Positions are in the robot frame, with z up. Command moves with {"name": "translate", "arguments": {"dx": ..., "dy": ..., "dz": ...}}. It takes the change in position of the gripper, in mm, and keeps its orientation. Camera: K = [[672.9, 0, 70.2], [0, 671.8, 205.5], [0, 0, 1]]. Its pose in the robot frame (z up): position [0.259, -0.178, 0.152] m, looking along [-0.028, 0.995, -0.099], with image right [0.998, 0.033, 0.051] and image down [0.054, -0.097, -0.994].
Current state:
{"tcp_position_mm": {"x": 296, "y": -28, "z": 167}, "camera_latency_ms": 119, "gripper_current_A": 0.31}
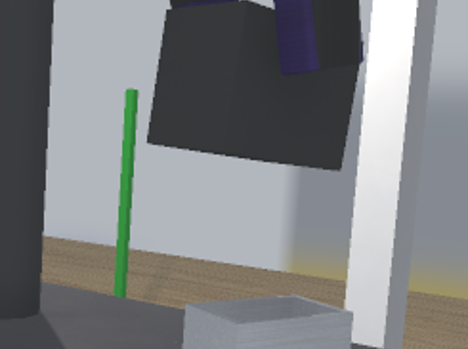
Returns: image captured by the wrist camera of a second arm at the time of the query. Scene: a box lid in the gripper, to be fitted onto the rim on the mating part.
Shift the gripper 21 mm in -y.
{"name": "translate", "arguments": {"dx": 0, "dy": -21, "dz": 0}}
